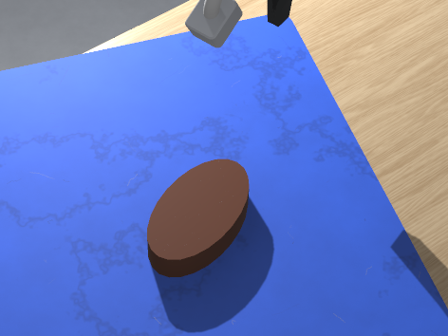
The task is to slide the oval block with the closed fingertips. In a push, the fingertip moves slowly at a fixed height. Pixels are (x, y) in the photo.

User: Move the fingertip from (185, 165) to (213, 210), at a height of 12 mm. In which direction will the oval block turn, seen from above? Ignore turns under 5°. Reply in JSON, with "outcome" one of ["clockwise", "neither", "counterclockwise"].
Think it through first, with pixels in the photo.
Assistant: In the photo, it goes mostly down.
The center of mass is at (198, 216).
The push's line passes right of the center of mass.
Pushing down, right of the center of mass, turns it clockwise.
Answer: {"outcome": "clockwise"}
